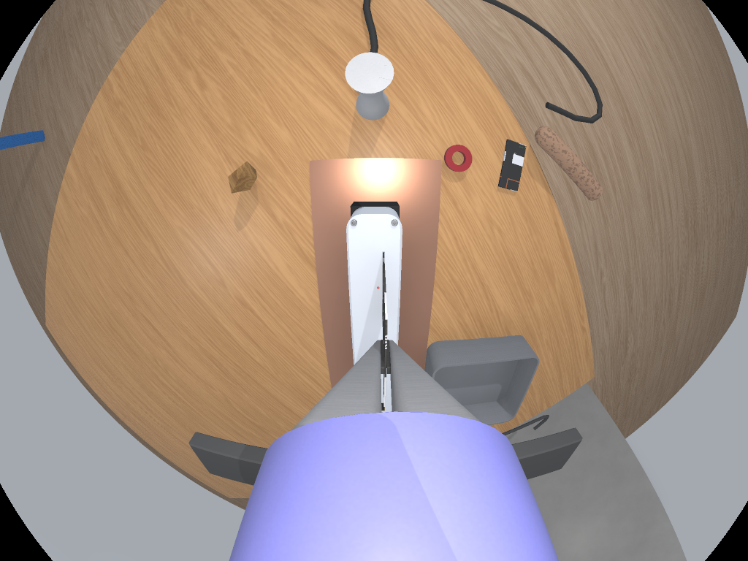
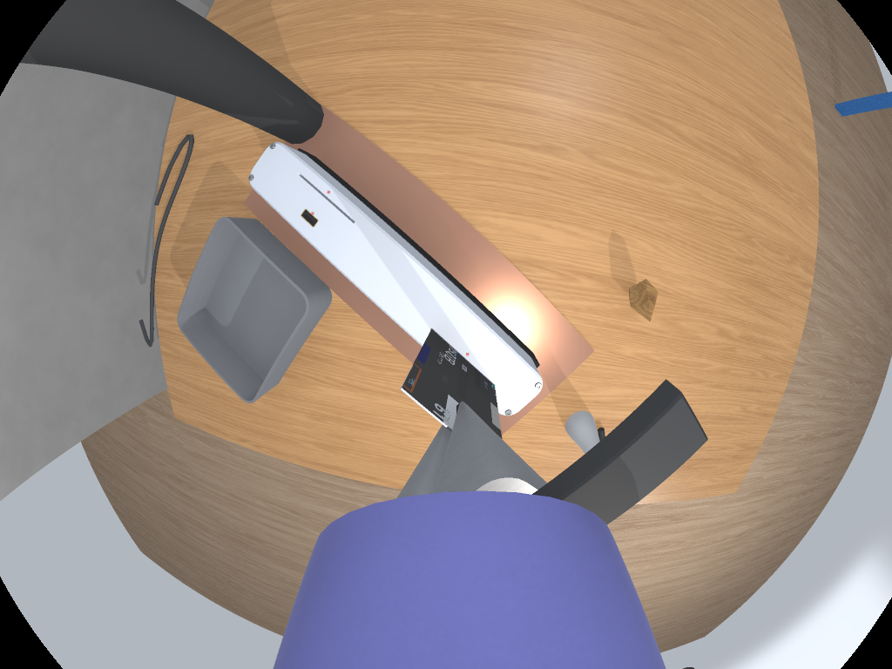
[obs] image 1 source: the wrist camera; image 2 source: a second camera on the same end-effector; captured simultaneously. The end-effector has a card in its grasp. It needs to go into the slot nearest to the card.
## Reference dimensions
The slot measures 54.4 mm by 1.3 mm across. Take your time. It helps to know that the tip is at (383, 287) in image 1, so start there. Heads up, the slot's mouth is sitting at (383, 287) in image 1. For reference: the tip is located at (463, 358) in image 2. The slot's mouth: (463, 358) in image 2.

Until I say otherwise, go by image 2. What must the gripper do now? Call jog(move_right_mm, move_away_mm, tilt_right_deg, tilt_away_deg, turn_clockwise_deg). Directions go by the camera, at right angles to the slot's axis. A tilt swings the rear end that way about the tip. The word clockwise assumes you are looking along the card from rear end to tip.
jog(-0.1, -0.1, 0, 0, 0)
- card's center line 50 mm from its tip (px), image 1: (384, 326)
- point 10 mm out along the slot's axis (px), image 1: (383, 293)
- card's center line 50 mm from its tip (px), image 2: (460, 393)
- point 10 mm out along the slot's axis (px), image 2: (462, 363)
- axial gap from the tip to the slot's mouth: 0.2 mm
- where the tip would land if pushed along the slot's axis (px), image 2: (463, 358)
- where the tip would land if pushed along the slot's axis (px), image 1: (383, 287)
